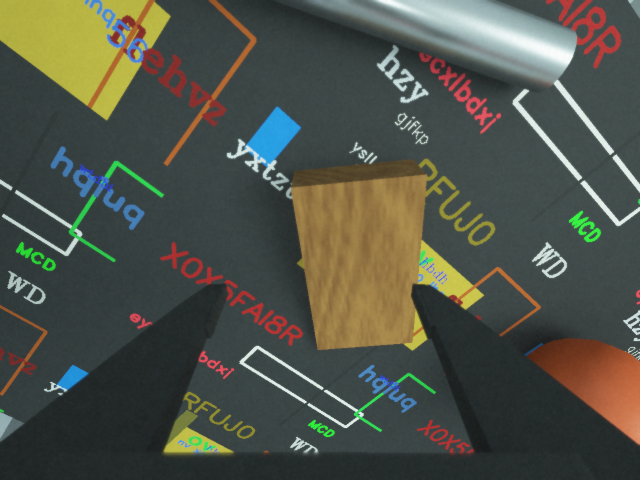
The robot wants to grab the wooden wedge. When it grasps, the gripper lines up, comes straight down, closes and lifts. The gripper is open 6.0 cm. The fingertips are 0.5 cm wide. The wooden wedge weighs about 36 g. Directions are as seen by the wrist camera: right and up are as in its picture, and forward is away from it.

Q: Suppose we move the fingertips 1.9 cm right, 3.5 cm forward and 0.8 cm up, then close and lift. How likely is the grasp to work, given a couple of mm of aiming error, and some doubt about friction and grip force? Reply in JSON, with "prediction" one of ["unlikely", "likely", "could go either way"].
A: {"prediction": "could go either way"}
